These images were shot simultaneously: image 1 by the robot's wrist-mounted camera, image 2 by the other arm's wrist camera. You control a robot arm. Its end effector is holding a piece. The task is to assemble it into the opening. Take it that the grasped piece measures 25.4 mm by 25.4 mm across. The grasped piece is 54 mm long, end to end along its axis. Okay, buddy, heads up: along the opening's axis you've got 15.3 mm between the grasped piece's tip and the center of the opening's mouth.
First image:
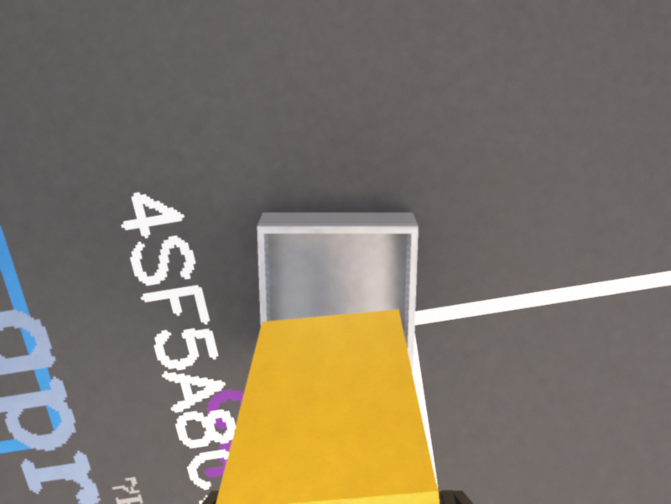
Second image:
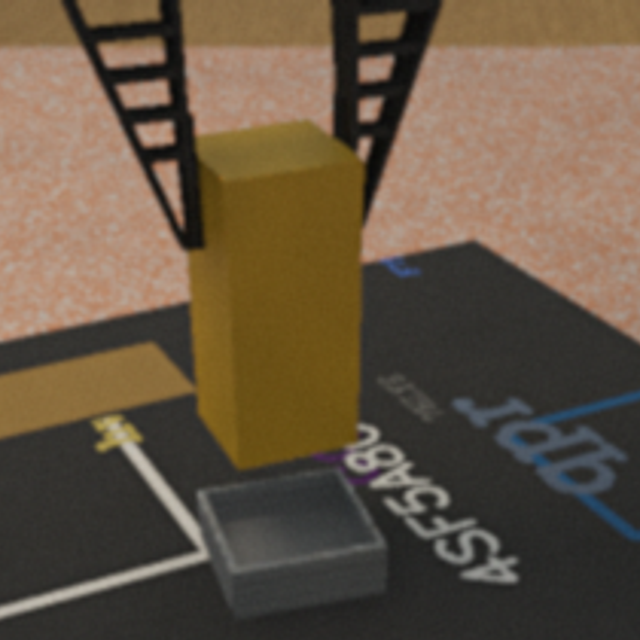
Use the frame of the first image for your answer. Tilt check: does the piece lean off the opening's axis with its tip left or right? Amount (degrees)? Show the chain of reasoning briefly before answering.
Tip at (337, 376)
30 mm back along its center line: (336, 470)
If it were straight, that would be at (336, 470)
The difference has a component of 0.0 px right
At about 6.66 px/mm, that's 0.0 / 6.66 = 0.0 mm
Its rear end leans asin(0.0 / 30) = 0° that way
Answer: 0°

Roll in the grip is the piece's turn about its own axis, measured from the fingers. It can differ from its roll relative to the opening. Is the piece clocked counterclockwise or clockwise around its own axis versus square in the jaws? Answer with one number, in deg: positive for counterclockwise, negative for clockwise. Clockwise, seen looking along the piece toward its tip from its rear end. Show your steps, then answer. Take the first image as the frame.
Across its tip, its midline runs from (270, 382) to (403, 370)
Square in the fingers, that would run from (270, 376) to (403, 376)
So it's rolled about 6° counterclockwise
Answer: +6

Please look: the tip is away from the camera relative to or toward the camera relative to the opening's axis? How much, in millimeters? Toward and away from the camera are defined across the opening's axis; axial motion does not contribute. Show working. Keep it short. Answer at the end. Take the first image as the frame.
The first image: tip at (337, 376), opening at (337, 302)
The second image: tip at (276, 429), opening at (289, 516)
Let g be the gap along the axis, d the offset away from the first image's camera, and s the offset to the right in the first image
s ≈ -0.2 mm
In the first image it looks 14.1 mm out along the axis: 0.37 g + 0.93 d = 14.1
In the second image it looks 17.7 mm out along the axis: 0.85 g + 0.51 d - 0.14 s = 17.7
Solving: g = 15.4 mm, d = 9.1 mm
Answer: away, 9.1 mm

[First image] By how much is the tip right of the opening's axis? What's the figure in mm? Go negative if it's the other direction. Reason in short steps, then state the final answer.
Tip at (337, 376), opening at (337, 302)
Gap along the axis ≈ 15.3 mm
Pushed straight in, it lands at (337, 342)
Its miss has a component of 0.7 px left
Scale that way ≈ 4.78 px/mm
Offset = 0.7 / 4.78 = 0.1 mm
Answer: -0.1

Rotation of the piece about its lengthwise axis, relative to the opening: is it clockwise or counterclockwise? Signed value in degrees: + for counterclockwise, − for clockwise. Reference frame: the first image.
+6

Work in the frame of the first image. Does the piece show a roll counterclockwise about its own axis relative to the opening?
yes
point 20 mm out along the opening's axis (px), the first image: (337, 343)
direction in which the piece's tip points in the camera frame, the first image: [0.00, -0.30, 0.95]
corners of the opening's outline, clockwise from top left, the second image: (204, 492), (336, 470), (379, 542), (237, 567)
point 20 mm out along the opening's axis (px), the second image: (287, 429)
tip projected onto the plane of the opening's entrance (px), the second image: (278, 494)
